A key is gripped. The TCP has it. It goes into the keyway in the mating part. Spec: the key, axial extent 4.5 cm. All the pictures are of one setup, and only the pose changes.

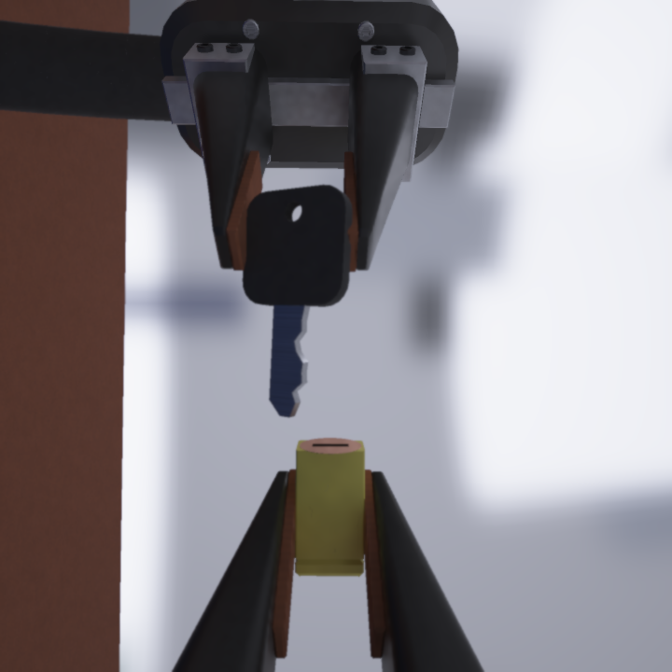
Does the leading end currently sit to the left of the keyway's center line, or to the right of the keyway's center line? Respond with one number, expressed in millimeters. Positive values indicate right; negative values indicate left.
-9.2

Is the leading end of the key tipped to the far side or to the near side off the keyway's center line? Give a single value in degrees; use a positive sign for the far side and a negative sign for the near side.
-0.6

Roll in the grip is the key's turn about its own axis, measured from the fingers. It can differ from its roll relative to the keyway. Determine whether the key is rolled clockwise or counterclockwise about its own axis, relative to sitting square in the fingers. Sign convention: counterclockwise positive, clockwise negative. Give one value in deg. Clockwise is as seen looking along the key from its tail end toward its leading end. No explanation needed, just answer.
-26.8

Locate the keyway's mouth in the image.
x=330, y=445

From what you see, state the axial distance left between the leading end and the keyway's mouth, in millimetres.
8.2 mm

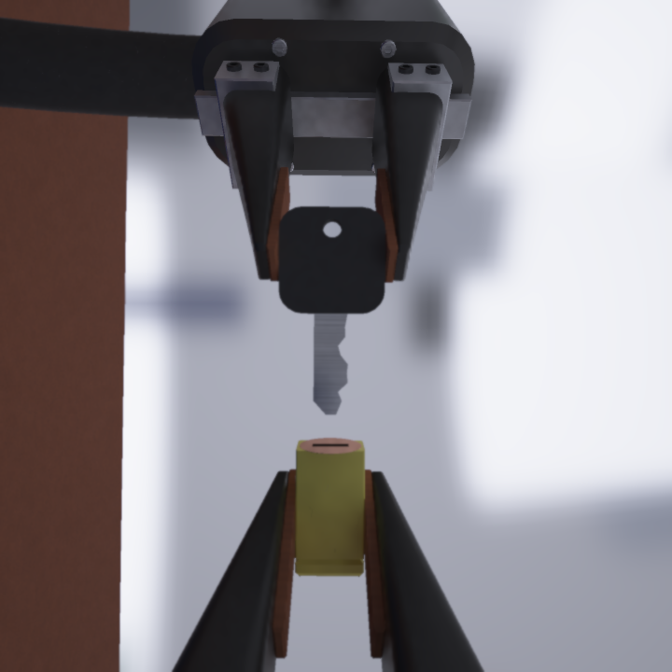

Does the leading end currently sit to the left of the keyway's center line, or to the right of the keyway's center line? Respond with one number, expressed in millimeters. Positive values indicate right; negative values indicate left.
0.0

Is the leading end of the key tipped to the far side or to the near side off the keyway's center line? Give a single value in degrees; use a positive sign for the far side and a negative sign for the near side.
0.0

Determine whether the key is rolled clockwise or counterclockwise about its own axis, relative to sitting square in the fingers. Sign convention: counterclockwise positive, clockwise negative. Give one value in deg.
0.0

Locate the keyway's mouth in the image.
x=330, y=445

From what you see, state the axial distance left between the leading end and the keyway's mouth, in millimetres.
7.0 mm

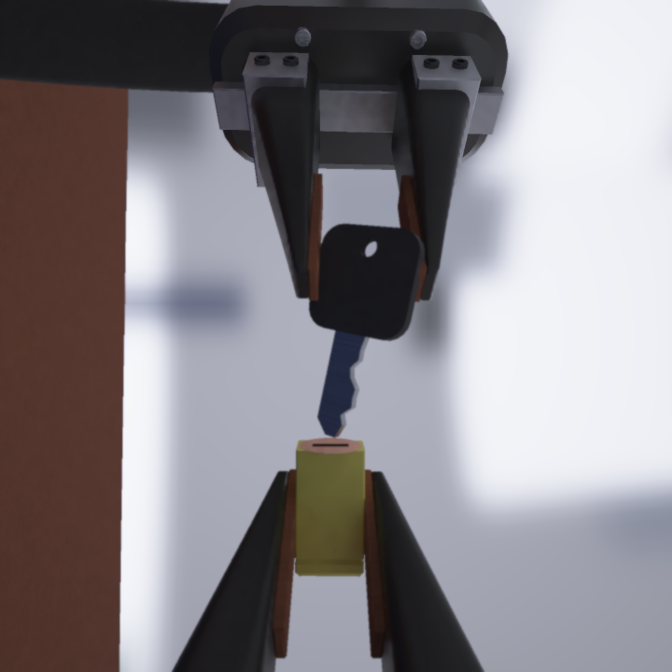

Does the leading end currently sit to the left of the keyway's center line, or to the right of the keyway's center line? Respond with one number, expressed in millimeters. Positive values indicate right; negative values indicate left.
0.3

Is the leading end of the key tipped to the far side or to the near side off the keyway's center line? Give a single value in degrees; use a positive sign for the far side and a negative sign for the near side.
0.1

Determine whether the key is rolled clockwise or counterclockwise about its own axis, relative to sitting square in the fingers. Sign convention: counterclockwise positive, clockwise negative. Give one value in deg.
-29.3

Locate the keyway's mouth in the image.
x=330, y=445

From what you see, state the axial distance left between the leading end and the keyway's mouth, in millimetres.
3.0 mm

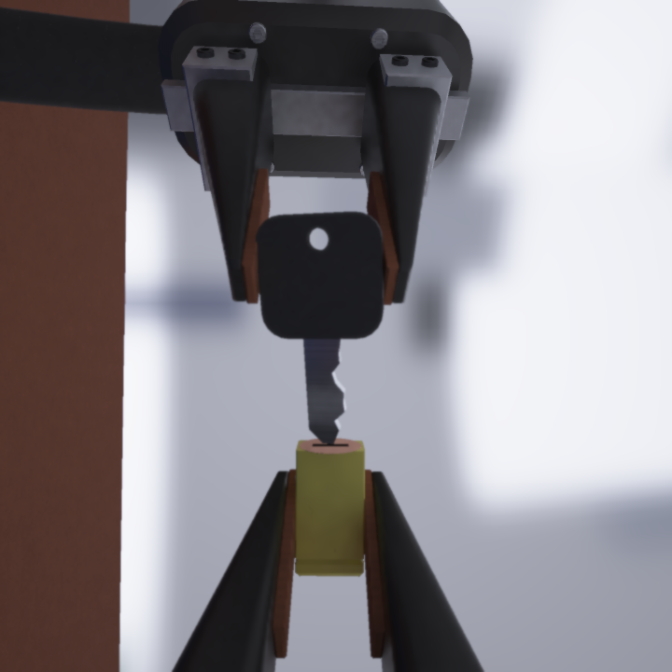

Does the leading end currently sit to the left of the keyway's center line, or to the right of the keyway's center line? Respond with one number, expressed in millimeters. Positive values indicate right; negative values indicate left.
-0.3

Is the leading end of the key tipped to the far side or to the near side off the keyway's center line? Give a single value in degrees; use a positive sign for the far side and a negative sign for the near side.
13.9

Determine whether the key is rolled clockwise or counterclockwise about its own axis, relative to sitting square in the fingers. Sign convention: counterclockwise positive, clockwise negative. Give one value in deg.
-11.5

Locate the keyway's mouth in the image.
x=330, y=445

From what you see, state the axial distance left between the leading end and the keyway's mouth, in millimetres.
2.7 mm

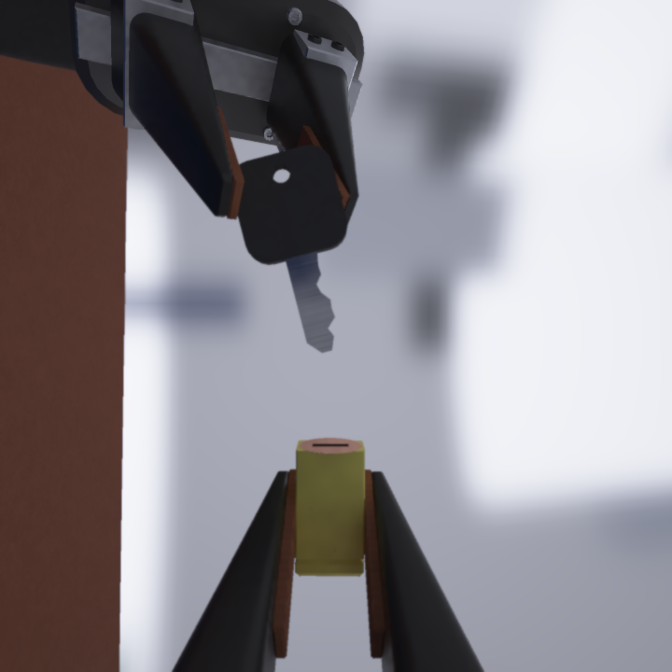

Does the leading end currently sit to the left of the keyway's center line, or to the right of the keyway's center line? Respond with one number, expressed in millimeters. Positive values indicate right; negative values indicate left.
-0.9

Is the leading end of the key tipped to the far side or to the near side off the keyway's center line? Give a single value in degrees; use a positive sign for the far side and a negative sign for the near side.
-0.8

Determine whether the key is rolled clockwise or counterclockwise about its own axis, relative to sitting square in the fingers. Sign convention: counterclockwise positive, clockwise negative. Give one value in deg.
-26.1

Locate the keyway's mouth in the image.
x=330, y=445

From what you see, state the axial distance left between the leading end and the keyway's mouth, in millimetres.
20.7 mm

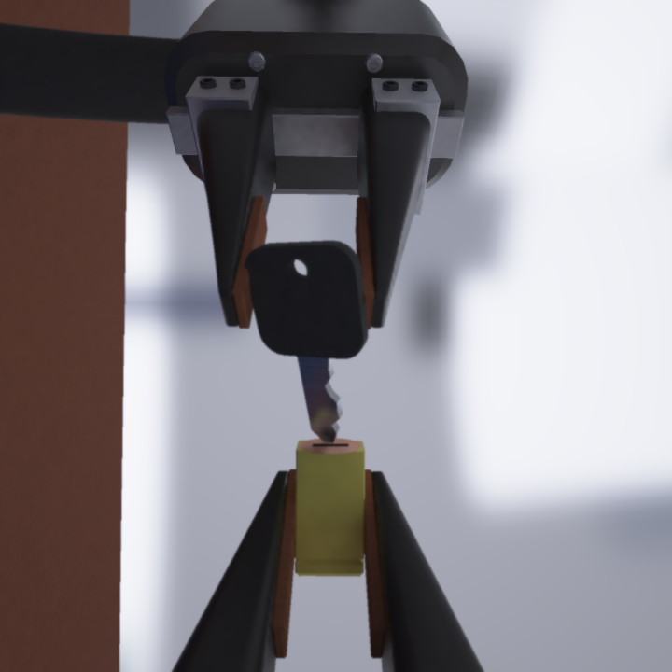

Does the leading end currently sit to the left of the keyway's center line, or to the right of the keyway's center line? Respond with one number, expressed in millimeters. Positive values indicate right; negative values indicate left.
-0.1

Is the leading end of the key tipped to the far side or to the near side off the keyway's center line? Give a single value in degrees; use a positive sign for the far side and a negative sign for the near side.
24.3

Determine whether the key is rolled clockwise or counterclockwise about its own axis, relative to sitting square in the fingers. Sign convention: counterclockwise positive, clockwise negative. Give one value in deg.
-21.9

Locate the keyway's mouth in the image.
x=330, y=445

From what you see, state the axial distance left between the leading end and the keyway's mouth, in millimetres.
0.6 mm

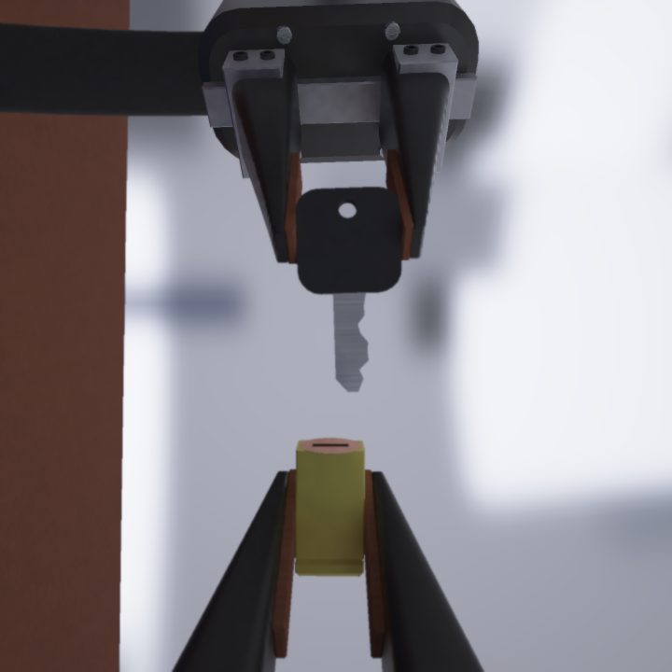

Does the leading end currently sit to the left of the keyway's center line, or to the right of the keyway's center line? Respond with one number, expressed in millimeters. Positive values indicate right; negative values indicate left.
5.0

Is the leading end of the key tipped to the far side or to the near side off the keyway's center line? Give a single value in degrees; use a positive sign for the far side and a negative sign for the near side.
0.8

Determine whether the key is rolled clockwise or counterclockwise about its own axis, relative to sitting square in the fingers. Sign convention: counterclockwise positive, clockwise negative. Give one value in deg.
0.0

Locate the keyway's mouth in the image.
x=330, y=445

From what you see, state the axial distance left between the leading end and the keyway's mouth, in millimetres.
11.7 mm

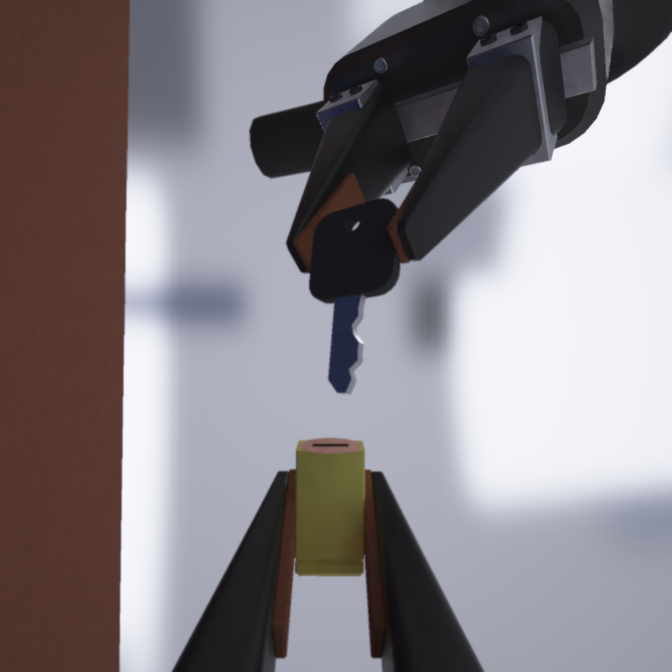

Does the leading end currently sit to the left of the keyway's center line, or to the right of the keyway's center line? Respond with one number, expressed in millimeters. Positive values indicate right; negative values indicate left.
2.9

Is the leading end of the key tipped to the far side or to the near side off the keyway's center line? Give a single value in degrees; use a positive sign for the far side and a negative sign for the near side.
-16.6

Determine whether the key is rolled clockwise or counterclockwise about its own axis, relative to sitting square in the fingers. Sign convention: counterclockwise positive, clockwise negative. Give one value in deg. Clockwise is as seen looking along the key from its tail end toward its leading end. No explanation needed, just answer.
-0.5

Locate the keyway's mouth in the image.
x=330, y=445

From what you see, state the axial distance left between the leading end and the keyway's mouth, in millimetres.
11.8 mm
